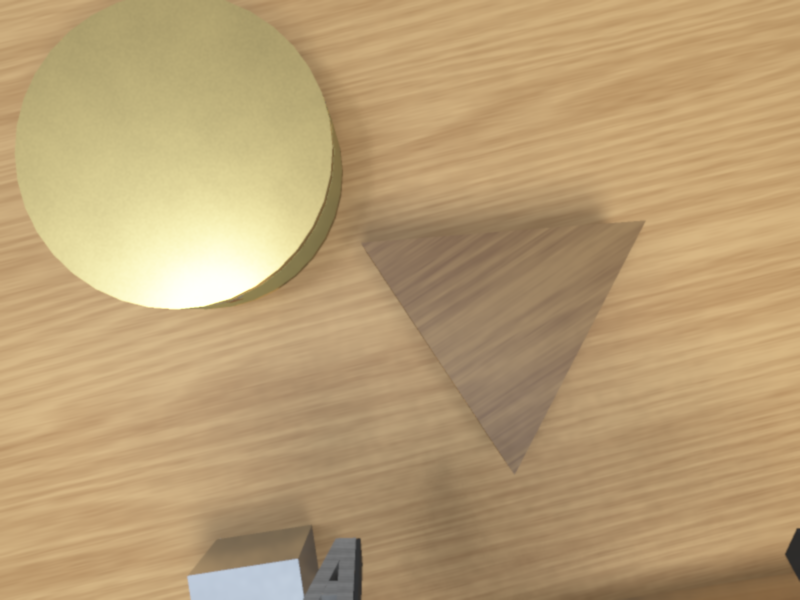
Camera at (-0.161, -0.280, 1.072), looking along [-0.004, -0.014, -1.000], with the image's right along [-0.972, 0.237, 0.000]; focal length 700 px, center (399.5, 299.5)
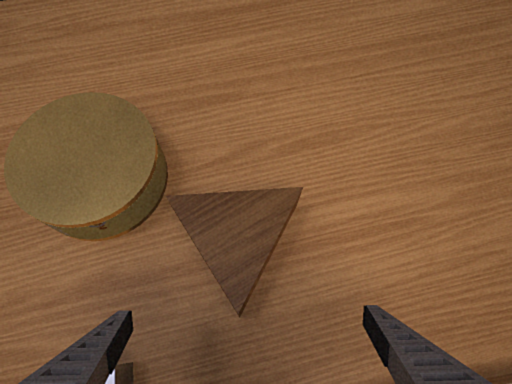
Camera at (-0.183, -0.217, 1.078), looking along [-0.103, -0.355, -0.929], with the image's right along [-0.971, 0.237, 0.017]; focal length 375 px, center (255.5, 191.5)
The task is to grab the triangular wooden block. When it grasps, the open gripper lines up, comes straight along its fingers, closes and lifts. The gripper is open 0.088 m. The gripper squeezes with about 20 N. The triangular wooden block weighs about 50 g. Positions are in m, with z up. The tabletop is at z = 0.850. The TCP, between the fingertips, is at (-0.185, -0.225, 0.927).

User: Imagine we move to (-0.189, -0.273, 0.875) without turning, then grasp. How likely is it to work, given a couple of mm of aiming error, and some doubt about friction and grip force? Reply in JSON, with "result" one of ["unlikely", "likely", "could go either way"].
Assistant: {"result": "could go either way"}

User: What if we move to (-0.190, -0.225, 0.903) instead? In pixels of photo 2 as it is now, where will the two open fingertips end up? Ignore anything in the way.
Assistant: (159, 320) and (357, 315)

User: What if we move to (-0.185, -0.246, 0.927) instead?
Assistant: (126, 266) and (345, 262)
